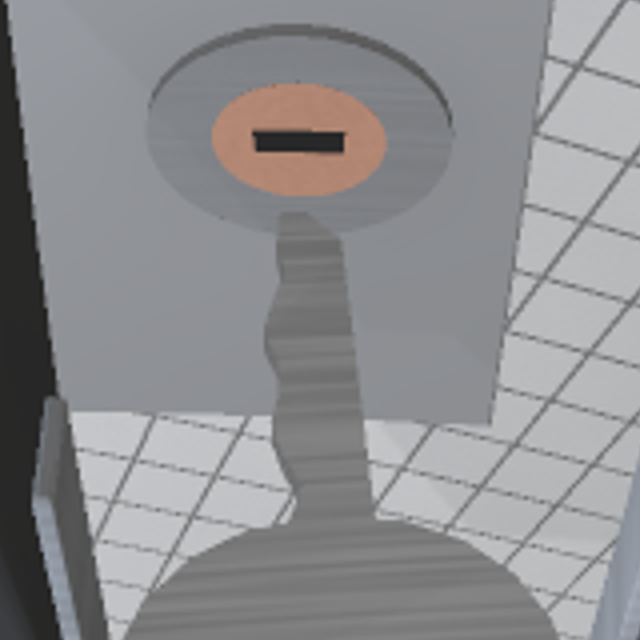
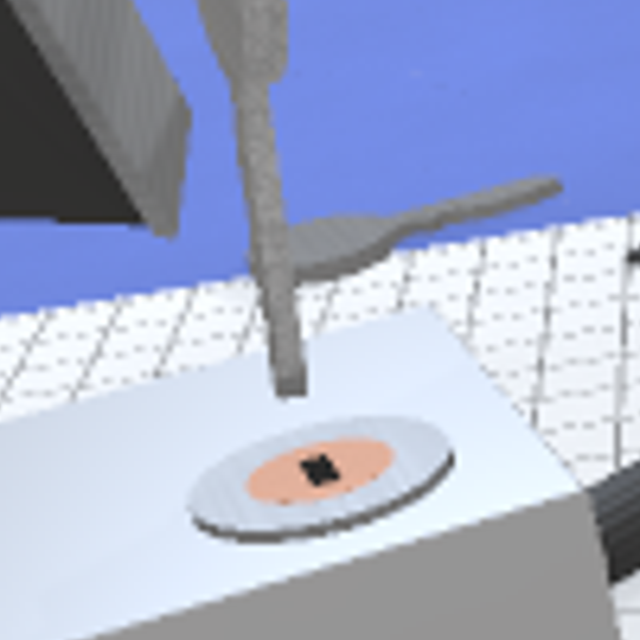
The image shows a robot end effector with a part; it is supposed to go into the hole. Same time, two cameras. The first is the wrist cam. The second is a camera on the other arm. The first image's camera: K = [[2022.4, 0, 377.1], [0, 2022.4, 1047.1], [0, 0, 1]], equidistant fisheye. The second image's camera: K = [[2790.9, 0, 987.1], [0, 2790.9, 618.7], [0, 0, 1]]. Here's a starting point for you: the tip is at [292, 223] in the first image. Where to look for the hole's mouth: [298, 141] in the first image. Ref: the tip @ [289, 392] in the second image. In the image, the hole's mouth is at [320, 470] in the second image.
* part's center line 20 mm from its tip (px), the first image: [316, 446]
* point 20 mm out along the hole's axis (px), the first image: [282, 369]
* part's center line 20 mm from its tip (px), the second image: [256, 156]
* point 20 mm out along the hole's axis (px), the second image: [256, 237]
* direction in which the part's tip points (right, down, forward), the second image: [-0.01, 0.85, 0.53]
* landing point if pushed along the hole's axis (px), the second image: [312, 473]
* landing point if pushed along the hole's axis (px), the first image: [298, 147]

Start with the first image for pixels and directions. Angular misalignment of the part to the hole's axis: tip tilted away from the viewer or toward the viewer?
away

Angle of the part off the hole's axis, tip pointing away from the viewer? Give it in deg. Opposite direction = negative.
6

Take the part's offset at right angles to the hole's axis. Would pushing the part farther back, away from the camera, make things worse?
Yes

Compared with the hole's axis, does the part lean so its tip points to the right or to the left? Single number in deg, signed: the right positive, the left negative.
-7

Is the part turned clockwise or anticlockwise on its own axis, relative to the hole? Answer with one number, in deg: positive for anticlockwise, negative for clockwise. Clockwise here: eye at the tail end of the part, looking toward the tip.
0

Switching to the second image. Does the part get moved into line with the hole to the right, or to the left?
right

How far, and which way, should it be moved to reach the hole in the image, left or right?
0.7 mm right
